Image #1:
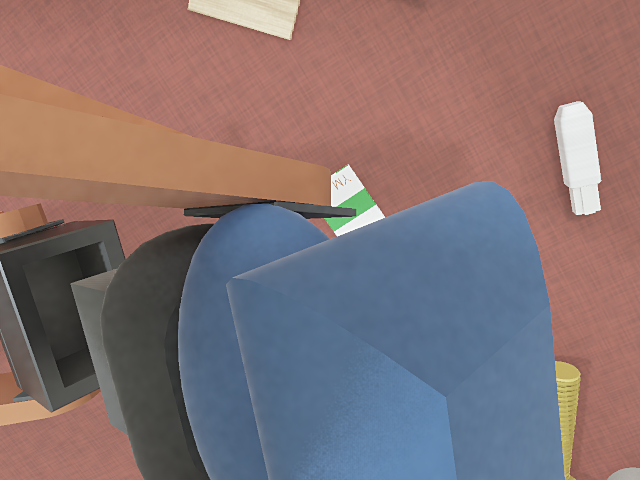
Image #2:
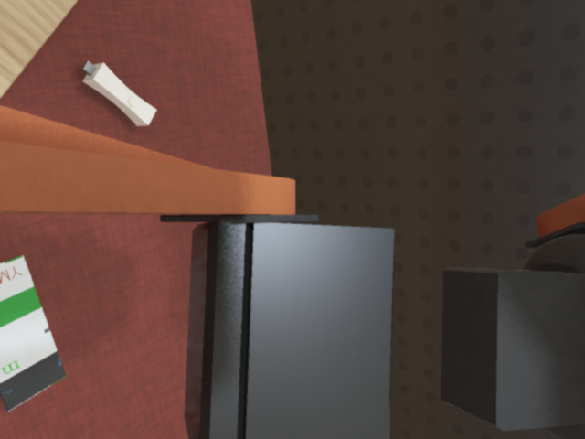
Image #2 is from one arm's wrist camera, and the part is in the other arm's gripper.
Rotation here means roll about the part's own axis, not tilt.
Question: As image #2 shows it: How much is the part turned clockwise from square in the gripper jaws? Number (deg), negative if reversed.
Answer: 16

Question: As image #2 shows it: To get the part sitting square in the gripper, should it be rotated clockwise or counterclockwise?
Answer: Counterclockwise

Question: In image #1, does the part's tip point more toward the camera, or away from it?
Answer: Away

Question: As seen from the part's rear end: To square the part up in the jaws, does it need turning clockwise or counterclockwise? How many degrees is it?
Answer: 16° clockwise

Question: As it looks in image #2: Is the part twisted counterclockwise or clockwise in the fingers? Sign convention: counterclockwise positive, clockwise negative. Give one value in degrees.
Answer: -16
